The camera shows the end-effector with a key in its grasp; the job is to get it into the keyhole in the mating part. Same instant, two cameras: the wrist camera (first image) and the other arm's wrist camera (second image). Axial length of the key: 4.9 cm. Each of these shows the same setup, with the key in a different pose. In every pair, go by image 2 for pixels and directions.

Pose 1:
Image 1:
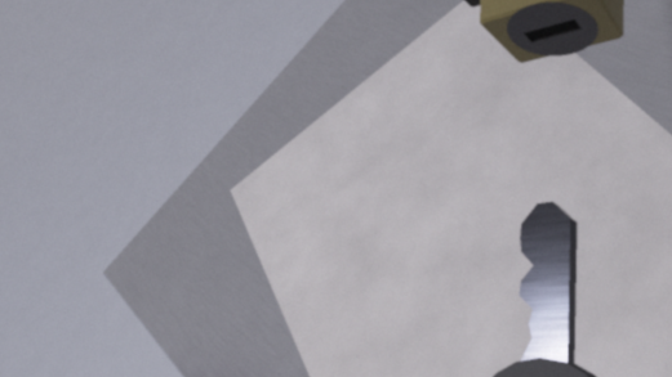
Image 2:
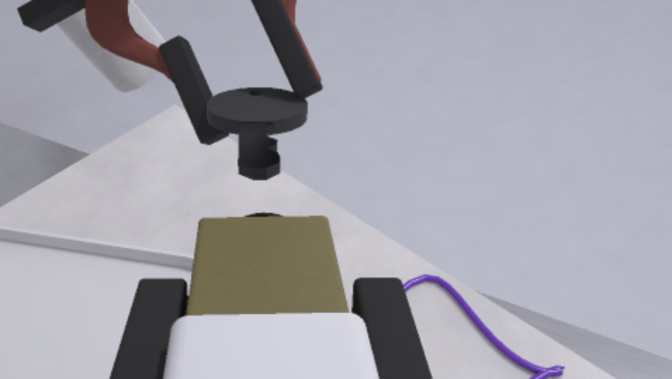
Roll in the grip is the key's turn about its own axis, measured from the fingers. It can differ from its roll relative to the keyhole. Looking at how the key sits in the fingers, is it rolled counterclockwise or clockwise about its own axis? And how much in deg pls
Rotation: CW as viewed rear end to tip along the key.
counterclockwise, 27°
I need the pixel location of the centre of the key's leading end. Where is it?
(260, 174)
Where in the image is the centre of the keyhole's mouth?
(263, 253)

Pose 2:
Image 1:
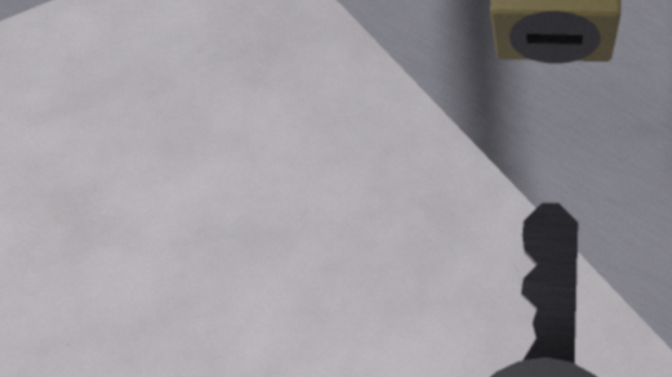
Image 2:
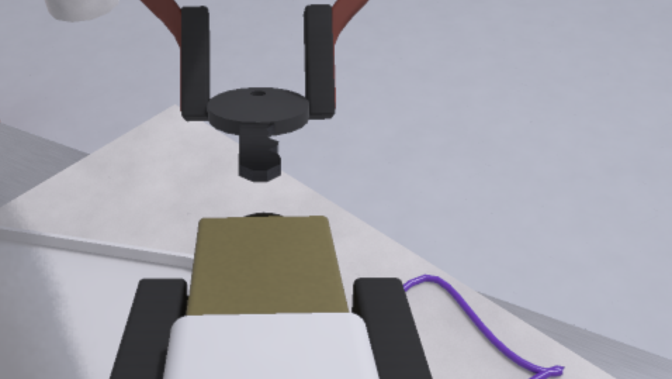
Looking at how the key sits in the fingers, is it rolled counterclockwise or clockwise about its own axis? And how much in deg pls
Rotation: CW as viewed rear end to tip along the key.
0°
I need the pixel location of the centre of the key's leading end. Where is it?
(260, 176)
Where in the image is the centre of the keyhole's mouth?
(263, 253)

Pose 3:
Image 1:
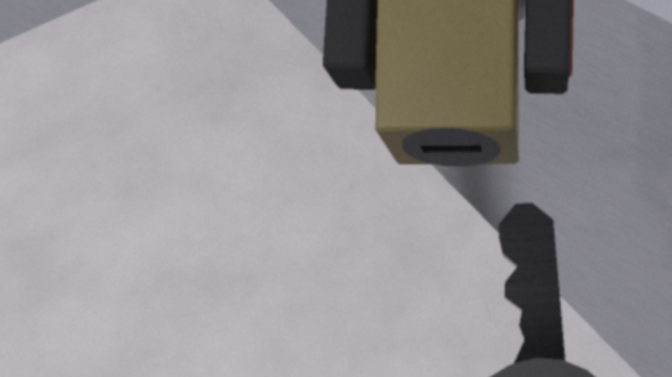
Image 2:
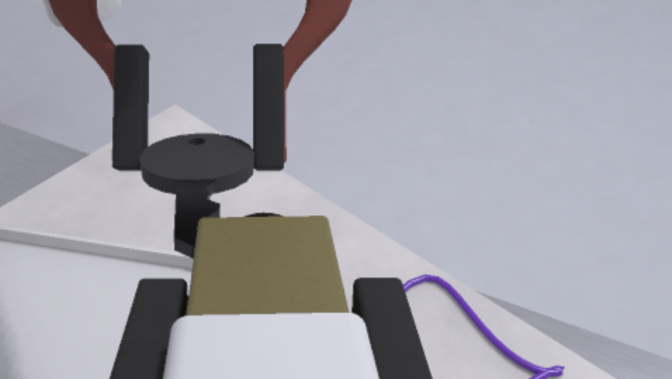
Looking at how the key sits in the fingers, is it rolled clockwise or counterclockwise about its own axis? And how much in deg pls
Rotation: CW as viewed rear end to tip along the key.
0°
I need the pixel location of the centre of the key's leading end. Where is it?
(199, 251)
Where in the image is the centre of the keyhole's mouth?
(263, 253)

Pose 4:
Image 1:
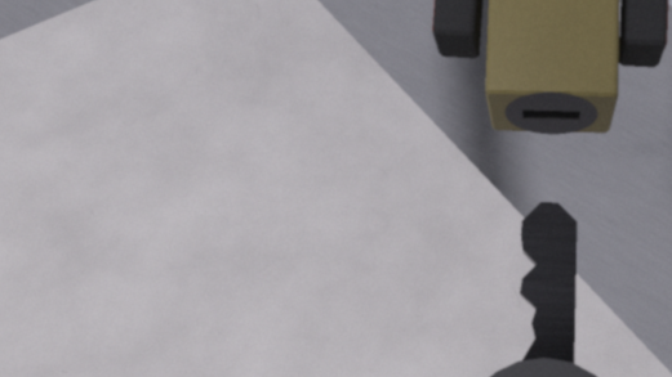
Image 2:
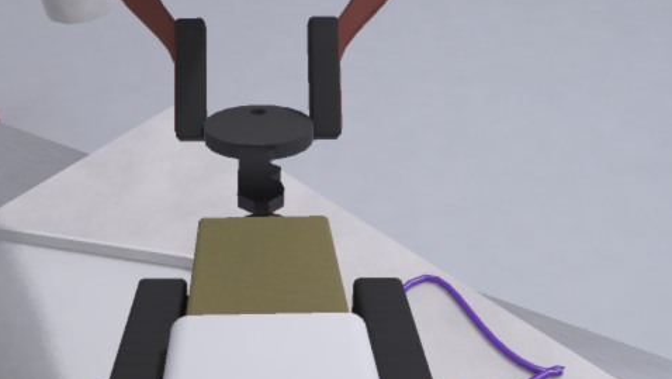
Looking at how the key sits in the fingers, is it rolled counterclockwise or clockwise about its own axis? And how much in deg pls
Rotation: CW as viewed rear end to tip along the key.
0°
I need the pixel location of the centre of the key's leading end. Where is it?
(261, 208)
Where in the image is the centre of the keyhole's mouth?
(263, 253)

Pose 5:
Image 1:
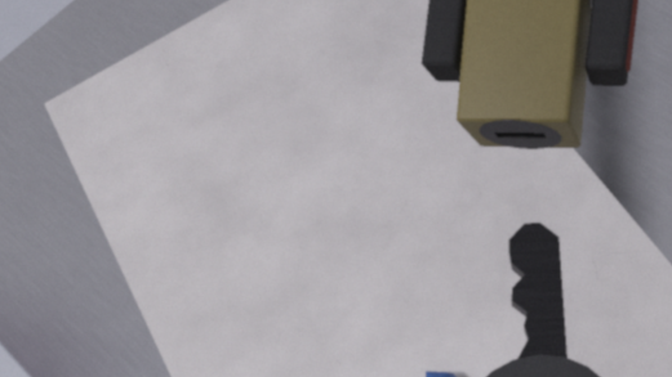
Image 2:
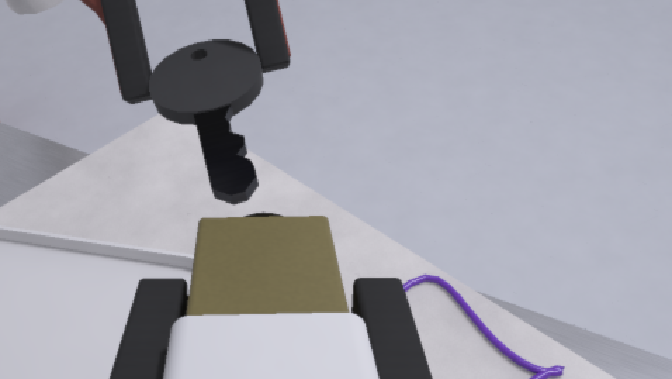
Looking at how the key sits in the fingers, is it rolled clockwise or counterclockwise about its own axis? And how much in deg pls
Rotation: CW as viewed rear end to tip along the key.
0°
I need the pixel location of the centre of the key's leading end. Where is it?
(239, 198)
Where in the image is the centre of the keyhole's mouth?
(263, 253)
